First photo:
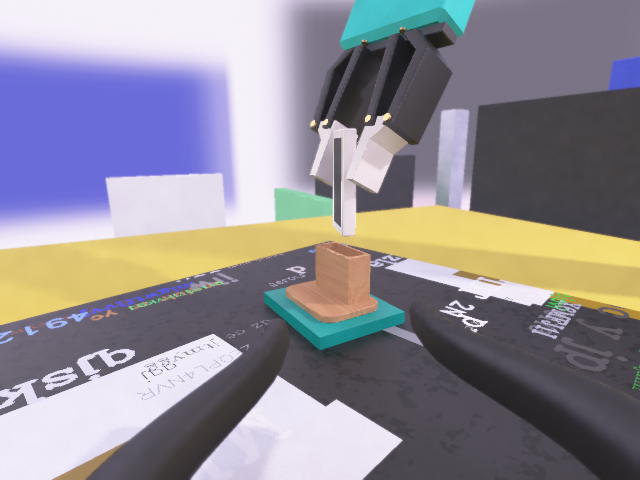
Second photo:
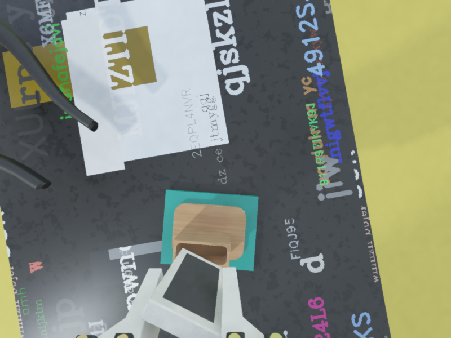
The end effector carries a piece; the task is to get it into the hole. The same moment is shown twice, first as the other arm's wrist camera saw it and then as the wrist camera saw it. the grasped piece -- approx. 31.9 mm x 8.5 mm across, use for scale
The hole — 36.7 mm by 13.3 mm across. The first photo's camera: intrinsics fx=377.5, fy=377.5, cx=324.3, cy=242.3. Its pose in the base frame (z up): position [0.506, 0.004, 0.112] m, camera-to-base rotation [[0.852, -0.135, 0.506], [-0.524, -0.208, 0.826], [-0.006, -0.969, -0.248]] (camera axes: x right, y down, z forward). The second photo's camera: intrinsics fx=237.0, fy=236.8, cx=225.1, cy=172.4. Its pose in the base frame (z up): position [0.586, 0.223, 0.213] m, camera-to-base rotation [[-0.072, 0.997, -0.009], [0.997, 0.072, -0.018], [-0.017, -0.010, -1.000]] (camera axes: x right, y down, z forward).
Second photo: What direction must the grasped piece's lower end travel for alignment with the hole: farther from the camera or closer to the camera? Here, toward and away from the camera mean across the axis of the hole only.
Closer
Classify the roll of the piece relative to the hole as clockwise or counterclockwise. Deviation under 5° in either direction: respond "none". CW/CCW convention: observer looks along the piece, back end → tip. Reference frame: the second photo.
Clockwise
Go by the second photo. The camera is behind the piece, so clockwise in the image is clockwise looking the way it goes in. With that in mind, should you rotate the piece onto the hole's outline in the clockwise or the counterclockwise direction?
Rotate it in the counterclockwise direction.
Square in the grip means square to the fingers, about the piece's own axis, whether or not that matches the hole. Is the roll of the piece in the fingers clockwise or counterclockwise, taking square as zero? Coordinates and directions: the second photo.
Clockwise
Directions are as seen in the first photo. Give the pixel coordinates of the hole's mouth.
[341, 249]
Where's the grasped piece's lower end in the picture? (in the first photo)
[343, 231]
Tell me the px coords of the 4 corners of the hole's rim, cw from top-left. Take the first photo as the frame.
[319, 244], [335, 242], [366, 254], [349, 257]
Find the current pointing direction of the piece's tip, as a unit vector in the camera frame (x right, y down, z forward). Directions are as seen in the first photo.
[0.01, 0.97, 0.25]
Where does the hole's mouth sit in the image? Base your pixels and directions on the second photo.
[201, 253]
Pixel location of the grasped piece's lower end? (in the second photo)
[201, 264]
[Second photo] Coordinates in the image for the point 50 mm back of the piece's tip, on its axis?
[187, 305]
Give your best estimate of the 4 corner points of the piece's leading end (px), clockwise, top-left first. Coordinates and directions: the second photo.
[182, 248], [224, 269], [219, 279], [178, 258]
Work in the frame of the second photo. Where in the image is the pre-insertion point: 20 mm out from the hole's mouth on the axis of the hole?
[197, 264]
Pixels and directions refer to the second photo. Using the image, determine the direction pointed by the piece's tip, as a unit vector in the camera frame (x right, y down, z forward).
[0.02, 0.01, 1.00]
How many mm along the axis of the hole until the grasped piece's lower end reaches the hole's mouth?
12 mm
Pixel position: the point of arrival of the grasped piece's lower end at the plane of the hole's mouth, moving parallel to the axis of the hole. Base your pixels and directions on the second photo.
[203, 257]
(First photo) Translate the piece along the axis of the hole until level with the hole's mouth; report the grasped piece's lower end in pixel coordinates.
[343, 248]
